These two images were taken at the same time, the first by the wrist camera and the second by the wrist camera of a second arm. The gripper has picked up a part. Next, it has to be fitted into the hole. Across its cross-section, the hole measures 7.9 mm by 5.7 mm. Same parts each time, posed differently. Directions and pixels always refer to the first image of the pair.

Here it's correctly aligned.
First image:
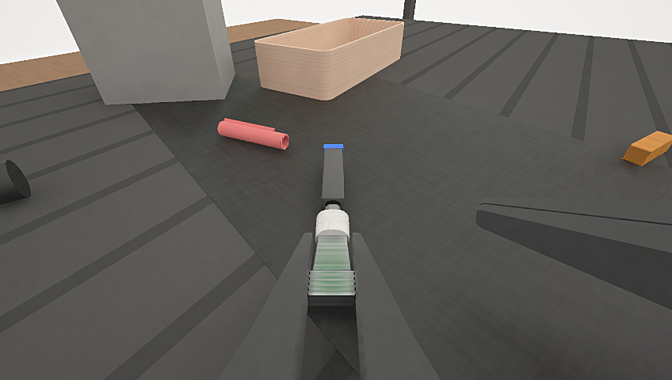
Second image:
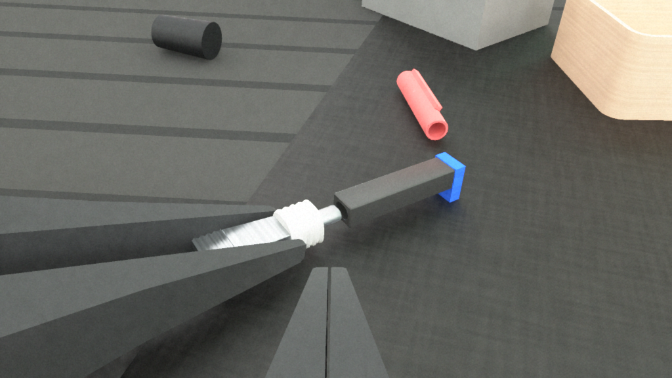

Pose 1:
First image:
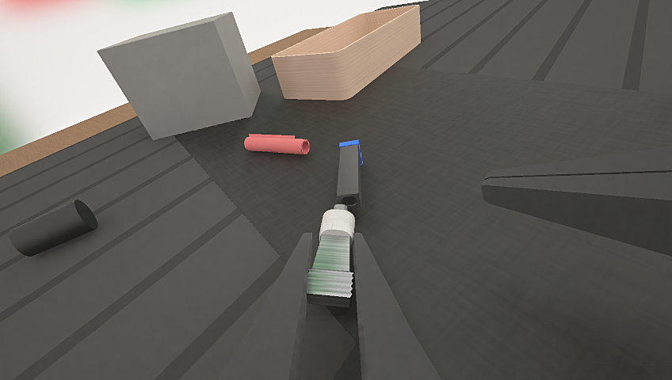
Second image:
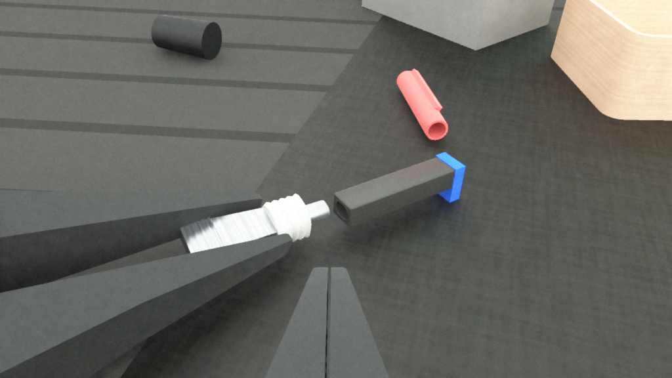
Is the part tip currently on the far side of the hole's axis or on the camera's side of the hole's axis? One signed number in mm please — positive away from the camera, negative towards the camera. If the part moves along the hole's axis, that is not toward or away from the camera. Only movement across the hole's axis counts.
1

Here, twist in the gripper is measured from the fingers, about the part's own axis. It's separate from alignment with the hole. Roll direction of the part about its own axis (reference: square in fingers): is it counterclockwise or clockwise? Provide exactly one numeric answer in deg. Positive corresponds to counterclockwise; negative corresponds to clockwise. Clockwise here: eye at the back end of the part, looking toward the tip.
0

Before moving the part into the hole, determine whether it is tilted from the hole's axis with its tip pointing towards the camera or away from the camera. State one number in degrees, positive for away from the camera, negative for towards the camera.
0
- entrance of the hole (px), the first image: [349, 201]
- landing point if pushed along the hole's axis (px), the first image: [341, 202]
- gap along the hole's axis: 4 mm

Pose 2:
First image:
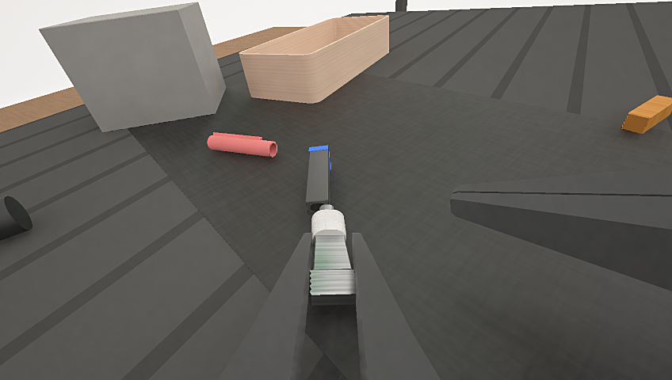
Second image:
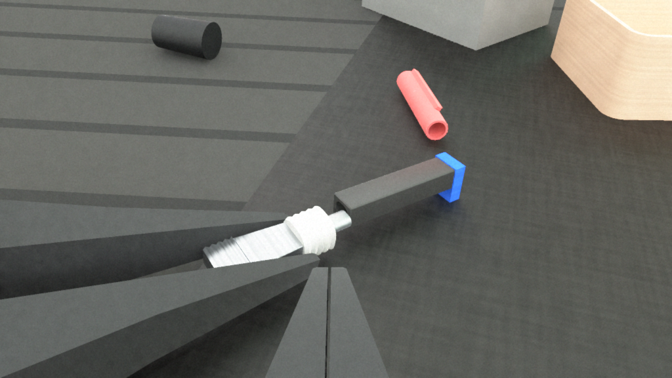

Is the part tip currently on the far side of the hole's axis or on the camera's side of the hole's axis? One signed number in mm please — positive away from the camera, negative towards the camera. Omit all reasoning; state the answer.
-1

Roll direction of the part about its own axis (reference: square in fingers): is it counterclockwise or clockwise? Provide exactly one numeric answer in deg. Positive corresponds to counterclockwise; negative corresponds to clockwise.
-4

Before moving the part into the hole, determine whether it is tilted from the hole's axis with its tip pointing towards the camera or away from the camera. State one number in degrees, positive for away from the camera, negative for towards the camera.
0
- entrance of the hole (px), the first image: [318, 207]
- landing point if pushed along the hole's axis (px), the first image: [326, 207]
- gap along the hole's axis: 1 mm

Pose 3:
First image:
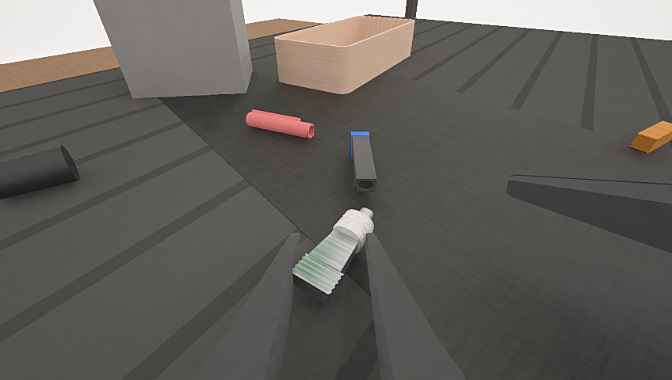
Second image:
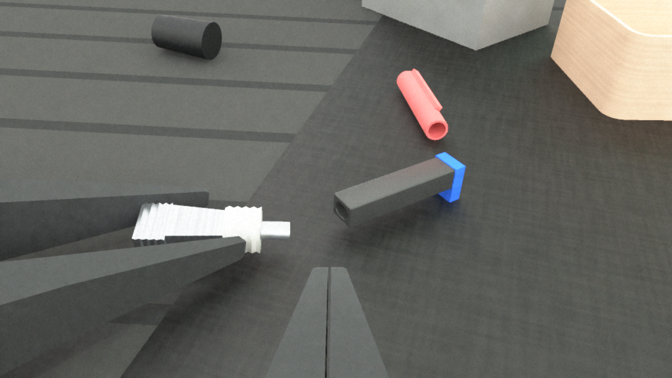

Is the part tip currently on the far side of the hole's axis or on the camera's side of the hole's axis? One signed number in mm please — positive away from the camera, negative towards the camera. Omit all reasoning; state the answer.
1

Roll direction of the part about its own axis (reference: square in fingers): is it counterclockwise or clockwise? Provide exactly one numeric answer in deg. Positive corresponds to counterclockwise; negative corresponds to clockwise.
-8

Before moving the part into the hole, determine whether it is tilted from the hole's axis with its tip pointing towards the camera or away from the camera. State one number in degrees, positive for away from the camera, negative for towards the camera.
8
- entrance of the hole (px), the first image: [365, 185]
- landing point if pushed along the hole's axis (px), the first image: [364, 187]
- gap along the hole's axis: 21 mm

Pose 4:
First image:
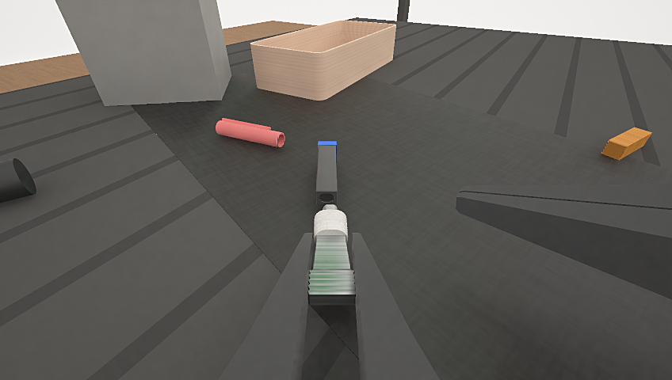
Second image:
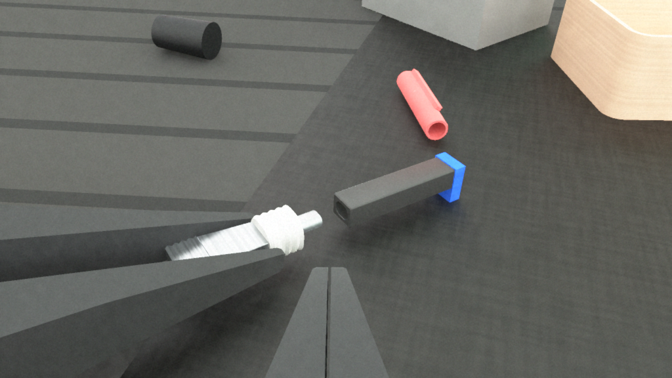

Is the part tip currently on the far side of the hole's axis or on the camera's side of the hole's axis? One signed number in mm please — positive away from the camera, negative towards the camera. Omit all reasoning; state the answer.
-3

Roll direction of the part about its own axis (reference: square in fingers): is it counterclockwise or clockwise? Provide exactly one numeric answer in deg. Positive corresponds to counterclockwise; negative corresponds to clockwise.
-2

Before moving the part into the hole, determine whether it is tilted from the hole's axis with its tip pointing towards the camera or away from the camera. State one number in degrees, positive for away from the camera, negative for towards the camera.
0
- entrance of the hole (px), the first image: [326, 197]
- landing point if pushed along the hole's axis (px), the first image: [330, 194]
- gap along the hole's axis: 12 mm

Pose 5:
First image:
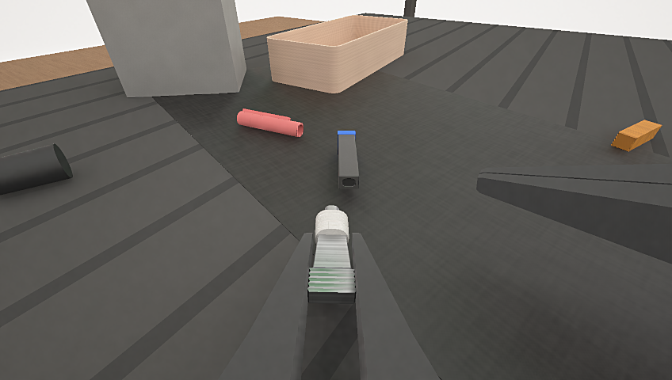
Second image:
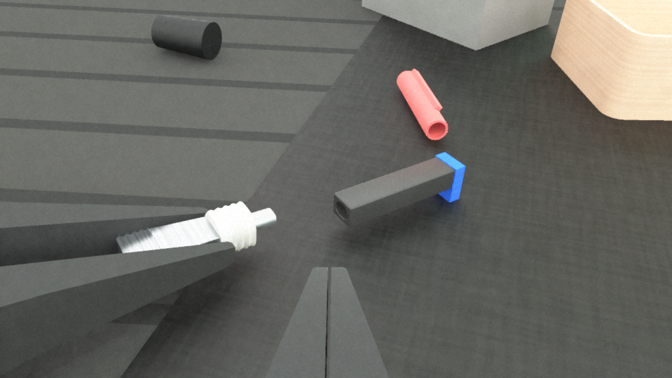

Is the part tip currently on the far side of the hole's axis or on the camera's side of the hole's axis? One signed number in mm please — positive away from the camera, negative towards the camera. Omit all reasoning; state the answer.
-1

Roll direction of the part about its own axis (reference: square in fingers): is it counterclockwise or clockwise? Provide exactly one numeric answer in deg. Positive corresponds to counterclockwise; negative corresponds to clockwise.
-3

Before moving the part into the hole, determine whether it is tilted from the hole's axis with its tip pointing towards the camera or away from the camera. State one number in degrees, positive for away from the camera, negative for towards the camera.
3
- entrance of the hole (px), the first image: [348, 182]
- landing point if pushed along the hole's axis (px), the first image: [332, 181]
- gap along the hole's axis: 24 mm
